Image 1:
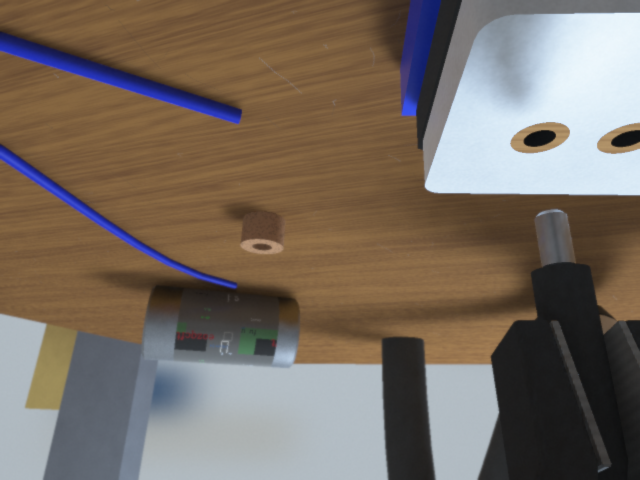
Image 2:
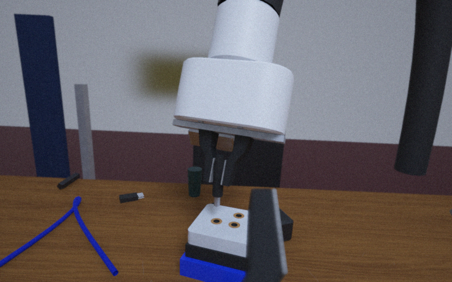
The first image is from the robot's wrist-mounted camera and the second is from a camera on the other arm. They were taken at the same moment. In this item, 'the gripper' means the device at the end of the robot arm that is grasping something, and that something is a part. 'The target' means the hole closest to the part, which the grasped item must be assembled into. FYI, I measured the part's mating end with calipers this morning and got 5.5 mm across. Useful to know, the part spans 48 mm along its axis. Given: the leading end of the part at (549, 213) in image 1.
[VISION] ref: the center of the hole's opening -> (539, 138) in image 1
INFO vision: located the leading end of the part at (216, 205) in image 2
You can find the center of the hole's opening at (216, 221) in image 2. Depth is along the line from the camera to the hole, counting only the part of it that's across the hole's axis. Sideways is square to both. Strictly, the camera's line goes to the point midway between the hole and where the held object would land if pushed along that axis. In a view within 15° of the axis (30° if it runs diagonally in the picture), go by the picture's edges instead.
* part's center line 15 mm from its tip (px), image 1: (563, 292)
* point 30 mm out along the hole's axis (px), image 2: (217, 191)
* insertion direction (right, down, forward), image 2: [-0.05, 0.97, 0.24]
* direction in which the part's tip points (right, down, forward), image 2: [-0.06, 0.95, 0.30]
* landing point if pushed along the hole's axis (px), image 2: (216, 221)
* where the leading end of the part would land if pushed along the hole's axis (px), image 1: (537, 140)

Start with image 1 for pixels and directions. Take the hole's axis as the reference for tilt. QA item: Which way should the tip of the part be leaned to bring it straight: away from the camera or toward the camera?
The tip should be leaned 3° away from the camera.

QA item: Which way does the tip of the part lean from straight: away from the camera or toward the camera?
The tip leans 3° toward the camera.

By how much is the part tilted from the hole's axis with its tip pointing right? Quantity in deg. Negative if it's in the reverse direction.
-1

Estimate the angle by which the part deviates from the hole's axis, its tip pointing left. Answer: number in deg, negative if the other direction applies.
1

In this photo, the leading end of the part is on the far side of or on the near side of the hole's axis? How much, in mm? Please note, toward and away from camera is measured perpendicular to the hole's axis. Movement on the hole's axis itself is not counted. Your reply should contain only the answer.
far side, 0.6 mm
